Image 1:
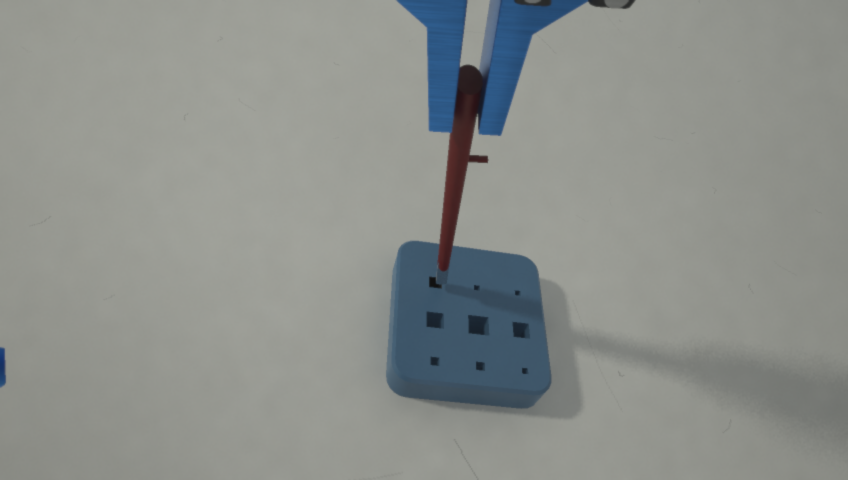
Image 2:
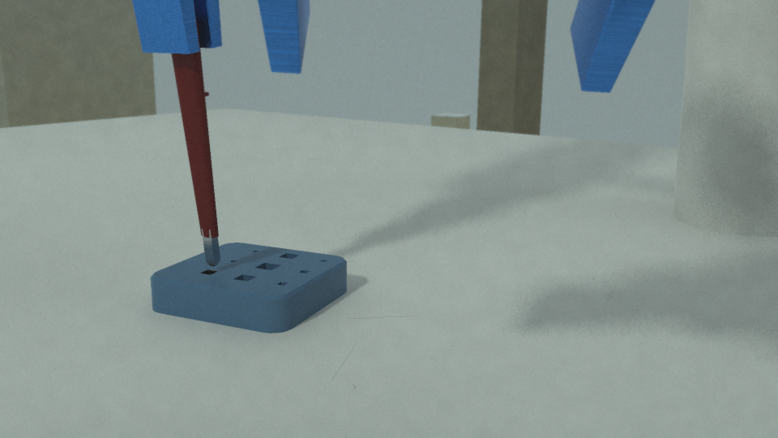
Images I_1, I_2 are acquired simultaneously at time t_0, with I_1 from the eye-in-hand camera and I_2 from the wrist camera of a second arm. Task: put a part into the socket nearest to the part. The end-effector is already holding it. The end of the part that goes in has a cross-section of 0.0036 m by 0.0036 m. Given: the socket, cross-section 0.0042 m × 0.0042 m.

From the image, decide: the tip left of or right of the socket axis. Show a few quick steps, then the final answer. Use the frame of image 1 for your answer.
Tip at x=440, y=282, socket at x=435, y=282
Gap along the axis ≈ 2.3 mm
Pushed straight in, it lands at x=439, y=285
Its miss has a component of 4.8 px right
Scale that way ≈ 2.9 px/mm
Offset = 4.8 / 2.9 = 1.7 mm
Answer: right
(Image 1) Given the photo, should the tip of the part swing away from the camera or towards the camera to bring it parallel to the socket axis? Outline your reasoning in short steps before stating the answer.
Tip at x=440, y=282
50 mm back along its center line: x=454, y=181
If it were straight, that would be at x=480, y=183
The difference has a component of 6.4 px towards the camera
At about 2.55 px/mm, that's 6.4 / 2.55 = 2.5 mm
Its back end leans asin(2.5 / 50) = 3° that way, so its tip points away from the camera
Answer: towards
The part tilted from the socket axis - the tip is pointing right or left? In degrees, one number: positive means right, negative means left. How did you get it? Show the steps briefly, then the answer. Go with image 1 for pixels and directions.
Tip at x=440, y=282
50 mm back along its center line: x=454, y=181
If it were straight, that would be at x=480, y=183
The difference has a component of 24.4 px left
At about 3.64 px/mm, that's 24.4 / 3.64 = 6.7 mm
Its back end leans asin(6.7 / 50) = 8° that way, so its tip points right
Answer: +8
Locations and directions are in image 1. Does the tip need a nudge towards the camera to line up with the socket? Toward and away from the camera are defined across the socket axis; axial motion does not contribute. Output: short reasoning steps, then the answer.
Image 1: tip at x=440, y=282, socket at x=435, y=282
Image 2: tip at x=213, y=265, socket at x=209, y=272
Let g be the gap along the axis, d the offset away from image 1's camera, and s the offset to the right in image 1
s ≈ 1.7 mm
In image 1 it looks 0.8 mm out along the axis: 0.58 g + 0.81 d - 0.01 s = 0.8
In image 2 it looks 2.3 mm out along the axis: 0.96 g + 0.24 d + 0.17 s = 2.3
Solving: g = 2.2 mm, d = -0.6 mm
Answer: no
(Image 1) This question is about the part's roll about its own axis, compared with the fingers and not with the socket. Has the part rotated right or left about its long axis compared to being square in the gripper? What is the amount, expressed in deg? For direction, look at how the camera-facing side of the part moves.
Hard to tell from this view: probably between 10° left and 18° right. I'd look again from closer, or from another side.
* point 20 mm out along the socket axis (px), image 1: x=448, y=248
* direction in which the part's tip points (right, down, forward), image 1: [-0.05, 0.61, 0.79]
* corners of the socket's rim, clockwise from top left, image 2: x=200, y=273, x=207, y=269, x=217, y=271, x=210, y=274
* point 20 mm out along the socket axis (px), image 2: x=206, y=216
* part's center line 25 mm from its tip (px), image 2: x=205, y=198
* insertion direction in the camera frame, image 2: [-0.01, 0.97, 0.23]
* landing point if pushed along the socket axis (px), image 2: x=214, y=271
